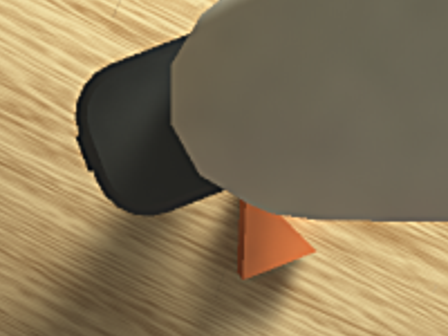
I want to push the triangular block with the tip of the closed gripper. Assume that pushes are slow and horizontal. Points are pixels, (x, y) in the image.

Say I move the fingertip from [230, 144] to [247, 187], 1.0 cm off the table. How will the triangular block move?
It slides along with almost no turn.
